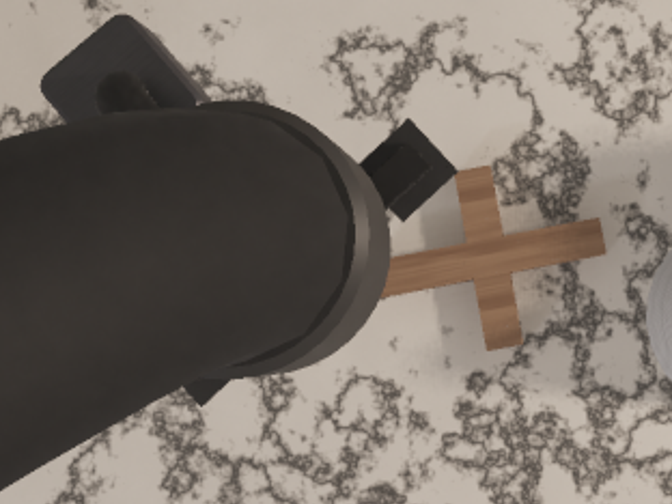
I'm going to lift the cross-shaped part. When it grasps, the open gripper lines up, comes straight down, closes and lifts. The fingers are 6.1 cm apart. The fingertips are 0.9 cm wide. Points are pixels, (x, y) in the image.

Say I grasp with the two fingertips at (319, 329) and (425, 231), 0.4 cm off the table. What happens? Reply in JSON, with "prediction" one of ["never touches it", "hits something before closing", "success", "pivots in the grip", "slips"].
{"prediction": "slips"}
